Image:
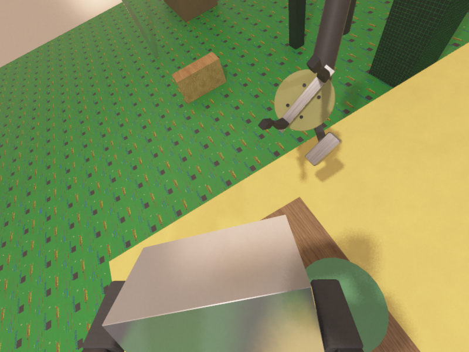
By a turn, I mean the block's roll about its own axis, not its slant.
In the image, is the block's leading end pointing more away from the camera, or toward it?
away
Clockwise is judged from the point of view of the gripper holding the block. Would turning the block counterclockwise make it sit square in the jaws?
no
